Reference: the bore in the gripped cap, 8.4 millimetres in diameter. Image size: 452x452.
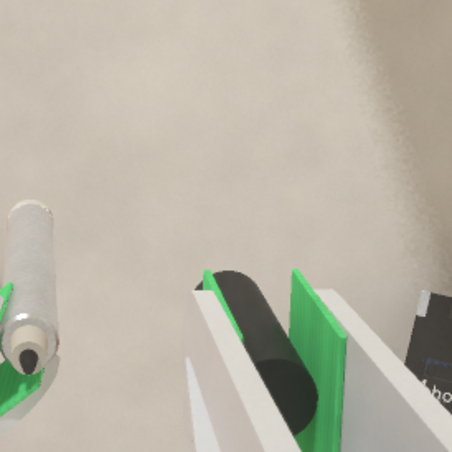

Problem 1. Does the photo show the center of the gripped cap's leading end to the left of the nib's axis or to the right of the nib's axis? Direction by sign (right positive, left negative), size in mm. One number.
34.3
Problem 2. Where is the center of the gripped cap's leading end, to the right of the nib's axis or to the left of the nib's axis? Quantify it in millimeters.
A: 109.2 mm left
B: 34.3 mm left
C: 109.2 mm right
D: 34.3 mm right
D
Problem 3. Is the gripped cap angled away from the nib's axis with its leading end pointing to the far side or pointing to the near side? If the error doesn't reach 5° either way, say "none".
none
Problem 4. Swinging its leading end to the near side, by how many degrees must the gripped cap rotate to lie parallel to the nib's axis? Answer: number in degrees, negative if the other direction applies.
0
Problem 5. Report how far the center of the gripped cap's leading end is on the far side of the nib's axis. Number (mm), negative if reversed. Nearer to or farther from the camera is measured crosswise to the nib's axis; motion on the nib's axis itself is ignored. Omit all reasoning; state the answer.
-5.6
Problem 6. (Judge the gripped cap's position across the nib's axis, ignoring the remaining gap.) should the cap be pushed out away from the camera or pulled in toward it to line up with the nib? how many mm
pushed out away from the camera, 5.6 mm
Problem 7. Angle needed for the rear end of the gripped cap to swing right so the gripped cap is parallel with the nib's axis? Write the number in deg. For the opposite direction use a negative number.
-1
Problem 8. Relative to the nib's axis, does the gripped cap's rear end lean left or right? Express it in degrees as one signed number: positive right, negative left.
1
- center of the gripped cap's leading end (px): (226, 304)
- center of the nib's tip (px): (28, 369)
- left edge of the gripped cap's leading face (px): (190, 311)
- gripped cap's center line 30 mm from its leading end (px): (260, 374)
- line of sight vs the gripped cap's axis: 21°
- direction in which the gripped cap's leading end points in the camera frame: [-0.01, -0.24, 0.97]
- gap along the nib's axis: 3.1 mm
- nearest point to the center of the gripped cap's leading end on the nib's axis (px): (28, 376)
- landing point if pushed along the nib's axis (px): (223, 298)
